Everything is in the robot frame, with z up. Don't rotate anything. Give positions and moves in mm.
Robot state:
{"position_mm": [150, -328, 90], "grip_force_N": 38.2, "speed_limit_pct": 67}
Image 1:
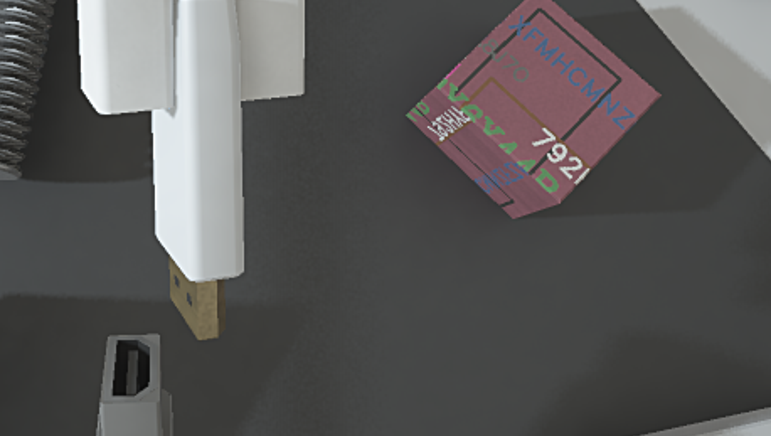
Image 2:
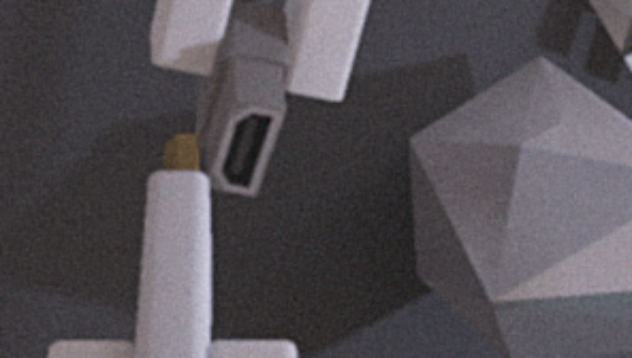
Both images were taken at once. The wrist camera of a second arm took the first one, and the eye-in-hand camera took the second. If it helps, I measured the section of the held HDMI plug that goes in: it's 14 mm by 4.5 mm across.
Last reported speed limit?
67%
